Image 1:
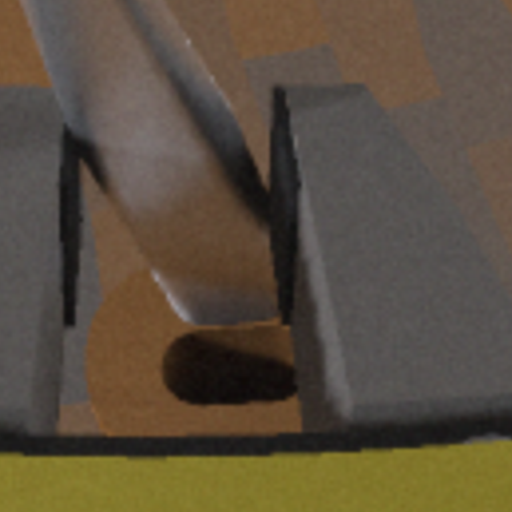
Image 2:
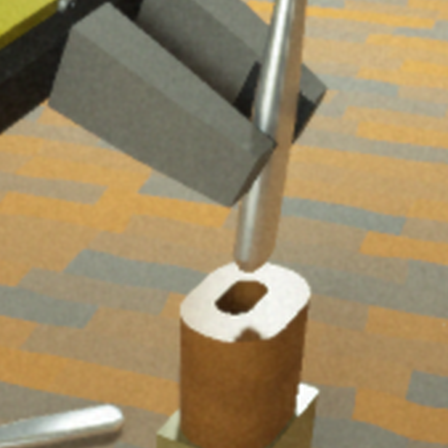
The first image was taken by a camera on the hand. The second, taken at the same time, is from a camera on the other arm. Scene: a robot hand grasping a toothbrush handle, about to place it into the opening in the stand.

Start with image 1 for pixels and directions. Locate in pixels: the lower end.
(246, 306)
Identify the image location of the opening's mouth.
(237, 365)
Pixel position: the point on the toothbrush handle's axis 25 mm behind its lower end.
(191, 201)
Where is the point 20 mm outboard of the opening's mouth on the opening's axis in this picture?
(229, 293)
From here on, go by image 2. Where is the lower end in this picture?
(251, 266)
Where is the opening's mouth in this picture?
(241, 296)
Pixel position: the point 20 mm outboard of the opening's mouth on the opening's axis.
(245, 225)
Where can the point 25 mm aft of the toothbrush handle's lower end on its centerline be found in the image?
(266, 165)
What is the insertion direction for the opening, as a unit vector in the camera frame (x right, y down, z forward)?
[0.01, 0.75, 0.66]
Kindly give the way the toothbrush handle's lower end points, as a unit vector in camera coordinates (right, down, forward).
[-0.08, 0.84, 0.54]
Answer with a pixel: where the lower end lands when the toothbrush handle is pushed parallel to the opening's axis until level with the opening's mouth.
(249, 302)
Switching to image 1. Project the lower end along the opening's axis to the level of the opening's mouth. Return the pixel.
(249, 342)
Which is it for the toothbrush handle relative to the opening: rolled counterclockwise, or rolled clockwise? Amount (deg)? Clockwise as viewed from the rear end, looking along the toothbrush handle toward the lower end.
0°
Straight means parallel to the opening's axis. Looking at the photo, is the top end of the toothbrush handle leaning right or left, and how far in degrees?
Left, 10°
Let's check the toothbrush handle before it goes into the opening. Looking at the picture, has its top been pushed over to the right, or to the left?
Left
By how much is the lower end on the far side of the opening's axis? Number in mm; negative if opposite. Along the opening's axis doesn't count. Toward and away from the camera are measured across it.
3
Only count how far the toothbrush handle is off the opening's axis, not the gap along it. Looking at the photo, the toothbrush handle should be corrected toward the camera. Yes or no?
Yes
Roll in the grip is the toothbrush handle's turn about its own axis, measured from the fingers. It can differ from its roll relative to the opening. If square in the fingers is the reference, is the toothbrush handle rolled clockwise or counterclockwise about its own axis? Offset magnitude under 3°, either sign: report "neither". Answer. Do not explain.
neither
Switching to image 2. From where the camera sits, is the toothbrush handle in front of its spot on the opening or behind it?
in front
